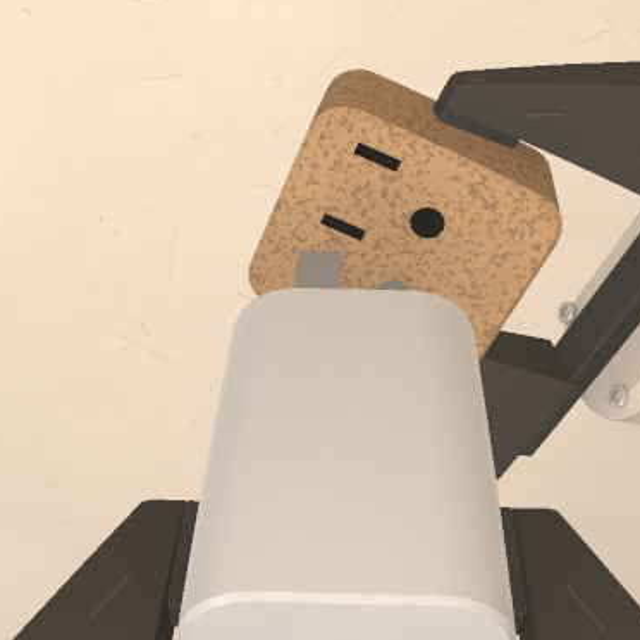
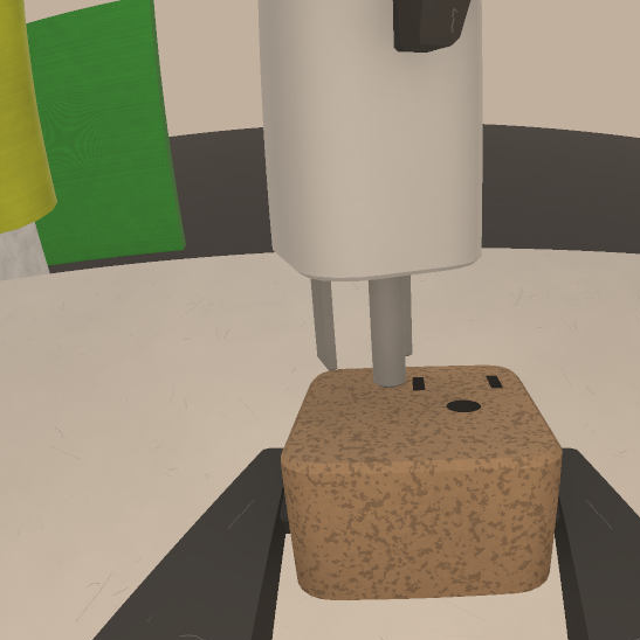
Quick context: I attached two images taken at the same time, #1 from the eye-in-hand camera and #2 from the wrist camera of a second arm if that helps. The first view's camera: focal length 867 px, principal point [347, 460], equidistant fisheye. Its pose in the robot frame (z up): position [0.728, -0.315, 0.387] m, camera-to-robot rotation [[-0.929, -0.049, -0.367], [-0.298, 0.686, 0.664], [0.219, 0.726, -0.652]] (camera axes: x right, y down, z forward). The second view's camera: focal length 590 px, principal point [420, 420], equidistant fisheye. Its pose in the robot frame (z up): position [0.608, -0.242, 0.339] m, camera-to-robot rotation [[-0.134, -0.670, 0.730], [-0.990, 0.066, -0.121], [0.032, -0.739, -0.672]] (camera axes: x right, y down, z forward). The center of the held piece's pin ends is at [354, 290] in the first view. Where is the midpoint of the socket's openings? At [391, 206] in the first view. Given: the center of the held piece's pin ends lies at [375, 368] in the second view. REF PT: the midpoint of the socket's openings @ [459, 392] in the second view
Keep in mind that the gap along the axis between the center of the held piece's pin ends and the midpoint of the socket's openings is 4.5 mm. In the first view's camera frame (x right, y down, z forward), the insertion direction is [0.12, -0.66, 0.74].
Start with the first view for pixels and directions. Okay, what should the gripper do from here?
Swing the held piece's tail end 6° left, pivoting on its tip. Turn it 22° clockwise, as seen from its tail end. Move the held piece 3 mm right and 13 mm towards the camera. Then guide it straight in.
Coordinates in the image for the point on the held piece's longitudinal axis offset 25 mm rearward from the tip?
[352, 397]
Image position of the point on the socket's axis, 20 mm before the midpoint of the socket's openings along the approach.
[380, 272]
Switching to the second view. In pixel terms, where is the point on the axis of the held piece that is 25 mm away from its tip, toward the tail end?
[368, 207]
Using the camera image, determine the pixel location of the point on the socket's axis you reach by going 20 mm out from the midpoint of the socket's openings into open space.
[460, 267]
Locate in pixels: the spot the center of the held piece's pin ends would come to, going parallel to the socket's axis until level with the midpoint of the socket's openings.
[376, 395]
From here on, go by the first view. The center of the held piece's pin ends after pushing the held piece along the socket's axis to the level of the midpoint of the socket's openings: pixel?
[357, 275]
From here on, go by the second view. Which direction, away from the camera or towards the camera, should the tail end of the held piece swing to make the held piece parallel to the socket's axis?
Away
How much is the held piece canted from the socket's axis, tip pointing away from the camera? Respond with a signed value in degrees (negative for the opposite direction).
+6
